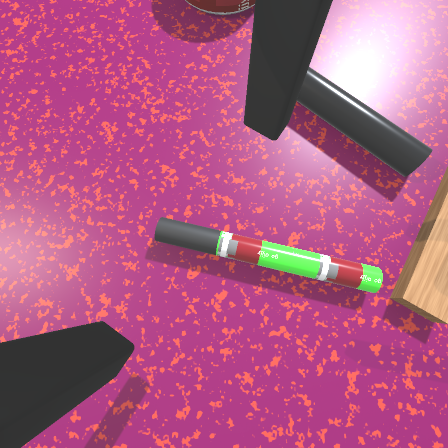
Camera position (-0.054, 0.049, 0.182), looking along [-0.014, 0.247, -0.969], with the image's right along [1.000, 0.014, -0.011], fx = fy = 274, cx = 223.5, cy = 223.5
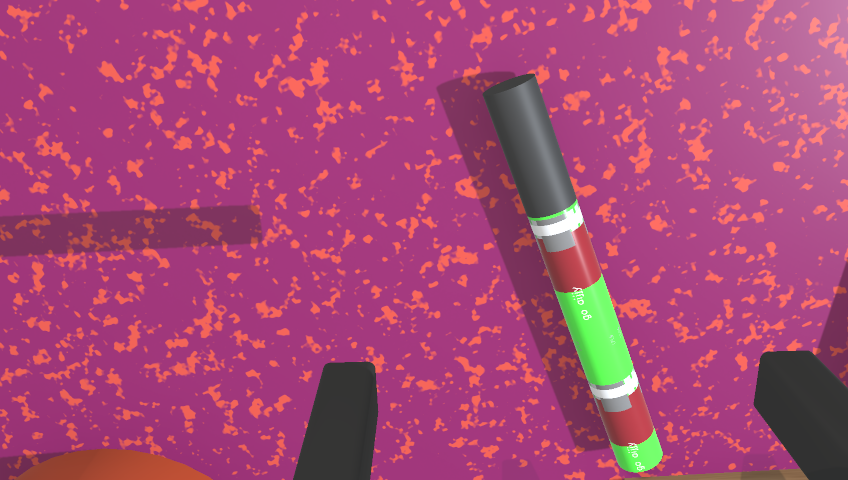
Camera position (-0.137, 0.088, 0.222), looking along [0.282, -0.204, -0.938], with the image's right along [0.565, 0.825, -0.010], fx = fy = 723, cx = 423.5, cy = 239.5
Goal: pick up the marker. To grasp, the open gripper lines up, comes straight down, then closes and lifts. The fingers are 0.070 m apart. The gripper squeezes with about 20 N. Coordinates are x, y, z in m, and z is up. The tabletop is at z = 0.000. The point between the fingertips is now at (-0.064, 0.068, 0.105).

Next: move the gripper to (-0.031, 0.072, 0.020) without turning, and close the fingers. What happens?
The fingers miss it, and close on air.

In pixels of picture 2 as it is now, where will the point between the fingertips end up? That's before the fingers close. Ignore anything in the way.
(583, 305)

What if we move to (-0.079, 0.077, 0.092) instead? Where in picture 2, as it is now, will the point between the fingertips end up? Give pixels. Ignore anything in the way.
(554, 271)

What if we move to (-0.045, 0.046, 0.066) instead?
(501, 396)
